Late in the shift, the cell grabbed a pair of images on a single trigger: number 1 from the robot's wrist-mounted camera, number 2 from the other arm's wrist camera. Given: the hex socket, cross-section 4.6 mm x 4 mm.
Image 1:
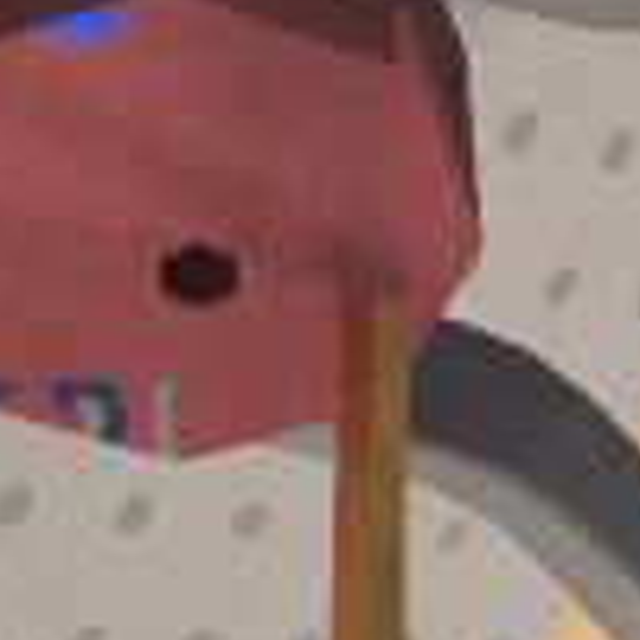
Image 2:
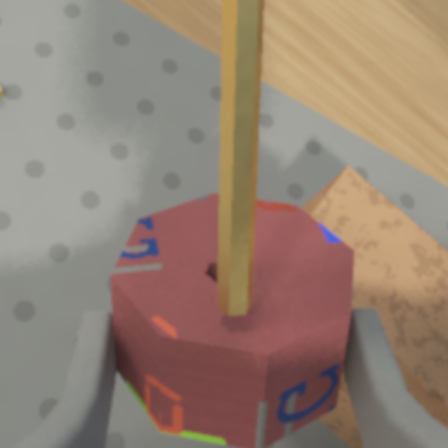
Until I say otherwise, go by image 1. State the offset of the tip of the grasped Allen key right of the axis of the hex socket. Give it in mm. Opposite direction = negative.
9.3
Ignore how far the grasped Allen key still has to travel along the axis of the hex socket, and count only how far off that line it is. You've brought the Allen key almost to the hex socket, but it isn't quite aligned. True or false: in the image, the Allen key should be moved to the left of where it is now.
True
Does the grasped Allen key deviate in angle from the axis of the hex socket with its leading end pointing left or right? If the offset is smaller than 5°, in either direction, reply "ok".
ok
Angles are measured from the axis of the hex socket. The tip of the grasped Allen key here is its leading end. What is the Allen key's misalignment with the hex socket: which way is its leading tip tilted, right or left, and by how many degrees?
Right, 3 degrees
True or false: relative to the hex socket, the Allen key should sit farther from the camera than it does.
False
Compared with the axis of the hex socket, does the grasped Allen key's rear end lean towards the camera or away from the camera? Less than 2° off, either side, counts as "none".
none
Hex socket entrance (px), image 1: (197, 277)
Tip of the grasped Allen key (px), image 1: (373, 317)
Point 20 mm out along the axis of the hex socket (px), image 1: (193, 564)
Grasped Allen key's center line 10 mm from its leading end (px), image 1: (370, 457)
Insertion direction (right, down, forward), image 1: [-0.03, -0.81, 0.59]
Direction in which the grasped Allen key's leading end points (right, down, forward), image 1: [0.01, -0.81, 0.58]
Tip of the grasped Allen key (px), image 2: (234, 306)
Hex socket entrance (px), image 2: (222, 270)
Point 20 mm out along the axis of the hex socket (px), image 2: (229, 135)
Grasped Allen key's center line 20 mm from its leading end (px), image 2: (239, 155)
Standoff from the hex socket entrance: 2.3 mm
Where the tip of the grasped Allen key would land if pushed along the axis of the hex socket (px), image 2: (233, 321)
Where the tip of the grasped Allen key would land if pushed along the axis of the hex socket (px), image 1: (372, 286)
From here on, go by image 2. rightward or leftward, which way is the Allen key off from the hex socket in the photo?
rightward
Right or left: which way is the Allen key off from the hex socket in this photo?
It's off to the right.
